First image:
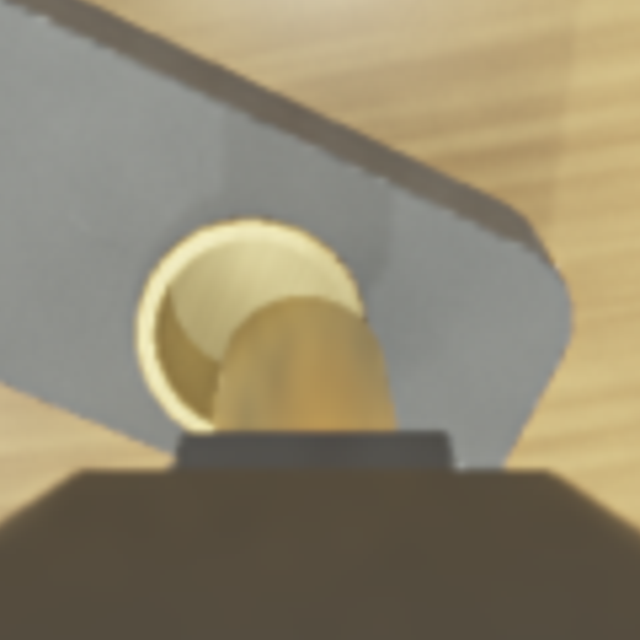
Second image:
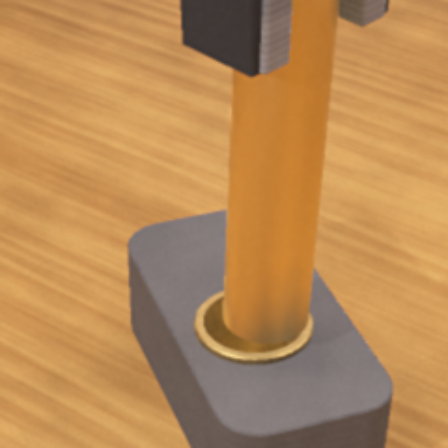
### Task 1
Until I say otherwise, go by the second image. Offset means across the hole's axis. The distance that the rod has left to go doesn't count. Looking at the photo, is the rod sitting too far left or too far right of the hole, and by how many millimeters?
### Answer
Too far right, 3.4 mm
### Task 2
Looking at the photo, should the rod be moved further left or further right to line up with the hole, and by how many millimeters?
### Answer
Further left, 3.4 mm
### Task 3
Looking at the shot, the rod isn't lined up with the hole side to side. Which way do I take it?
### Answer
Left
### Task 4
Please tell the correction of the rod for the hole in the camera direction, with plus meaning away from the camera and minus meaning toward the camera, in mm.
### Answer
+7.7 mm
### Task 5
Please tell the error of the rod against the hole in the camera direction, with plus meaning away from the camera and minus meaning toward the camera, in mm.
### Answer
-7.7 mm
